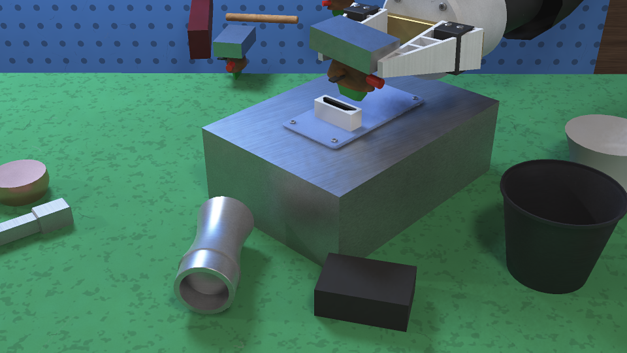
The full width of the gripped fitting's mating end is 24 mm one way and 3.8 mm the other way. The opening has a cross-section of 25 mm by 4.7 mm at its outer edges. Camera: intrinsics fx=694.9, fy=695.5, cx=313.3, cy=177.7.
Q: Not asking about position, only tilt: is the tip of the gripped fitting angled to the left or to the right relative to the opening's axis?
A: Left
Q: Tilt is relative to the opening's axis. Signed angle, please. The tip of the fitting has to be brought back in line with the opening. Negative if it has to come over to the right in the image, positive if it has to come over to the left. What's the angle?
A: -3°
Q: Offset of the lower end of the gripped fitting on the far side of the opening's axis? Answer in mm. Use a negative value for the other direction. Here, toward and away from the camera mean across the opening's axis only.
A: -14
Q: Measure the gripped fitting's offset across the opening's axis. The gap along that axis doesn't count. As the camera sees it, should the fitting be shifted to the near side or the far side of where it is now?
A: the far side
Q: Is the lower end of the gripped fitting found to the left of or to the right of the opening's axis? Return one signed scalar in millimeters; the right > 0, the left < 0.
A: 7
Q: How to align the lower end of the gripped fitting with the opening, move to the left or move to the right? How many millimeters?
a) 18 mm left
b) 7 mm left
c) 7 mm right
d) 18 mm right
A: b
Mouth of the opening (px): [337, 104]
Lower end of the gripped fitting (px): [349, 96]
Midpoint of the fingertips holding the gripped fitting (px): [349, 61]
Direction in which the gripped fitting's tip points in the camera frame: [-0.05, 0.81, 0.58]
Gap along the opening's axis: 12 mm
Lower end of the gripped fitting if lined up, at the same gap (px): [338, 86]
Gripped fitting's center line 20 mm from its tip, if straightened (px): [349, 65]
